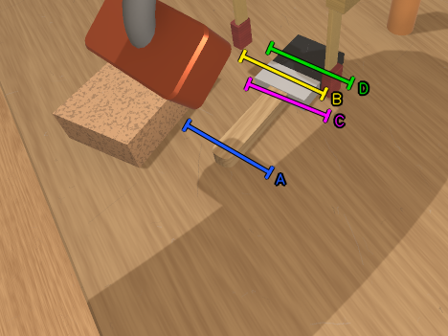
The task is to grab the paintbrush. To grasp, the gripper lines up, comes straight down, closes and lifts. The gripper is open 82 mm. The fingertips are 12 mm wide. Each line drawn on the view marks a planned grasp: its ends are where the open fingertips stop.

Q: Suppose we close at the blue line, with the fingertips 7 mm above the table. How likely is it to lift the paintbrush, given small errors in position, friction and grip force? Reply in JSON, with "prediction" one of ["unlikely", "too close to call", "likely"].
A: {"prediction": "likely"}
